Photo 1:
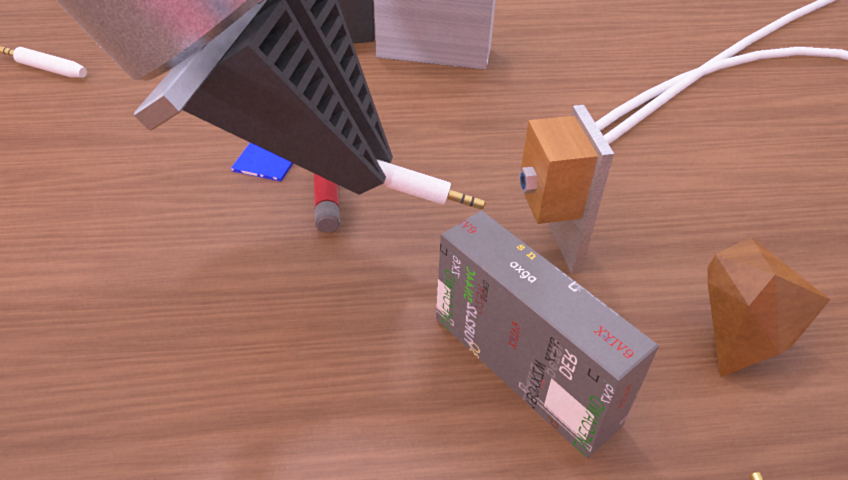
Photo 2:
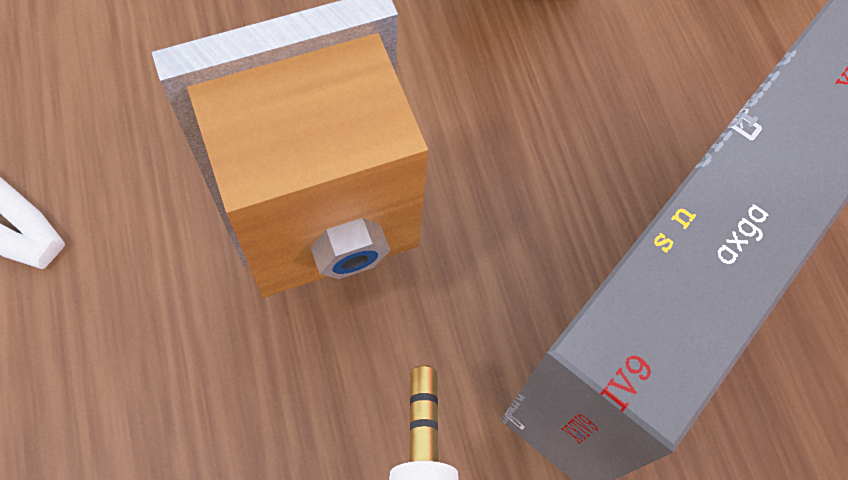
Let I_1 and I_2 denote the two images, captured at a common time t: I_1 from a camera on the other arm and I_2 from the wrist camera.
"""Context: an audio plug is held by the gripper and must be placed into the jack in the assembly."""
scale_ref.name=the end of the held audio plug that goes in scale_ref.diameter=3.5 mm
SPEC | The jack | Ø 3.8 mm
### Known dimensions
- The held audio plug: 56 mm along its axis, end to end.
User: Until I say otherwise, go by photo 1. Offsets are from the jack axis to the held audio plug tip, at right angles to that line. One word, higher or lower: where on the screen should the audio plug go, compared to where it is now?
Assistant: higher
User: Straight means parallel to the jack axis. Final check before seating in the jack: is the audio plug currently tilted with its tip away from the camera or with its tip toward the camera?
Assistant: It is tilted with its tip 6.5° toward the camera.
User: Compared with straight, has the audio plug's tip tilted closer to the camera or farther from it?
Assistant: Closer to the camera.
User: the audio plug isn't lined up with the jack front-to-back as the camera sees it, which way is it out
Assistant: back, away from the camera
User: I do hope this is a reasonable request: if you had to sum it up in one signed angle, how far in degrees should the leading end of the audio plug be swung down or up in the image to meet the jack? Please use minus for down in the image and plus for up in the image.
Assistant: +24.0°
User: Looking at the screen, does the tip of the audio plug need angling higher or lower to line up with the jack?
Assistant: Higher
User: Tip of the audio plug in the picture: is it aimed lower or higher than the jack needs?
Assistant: lower
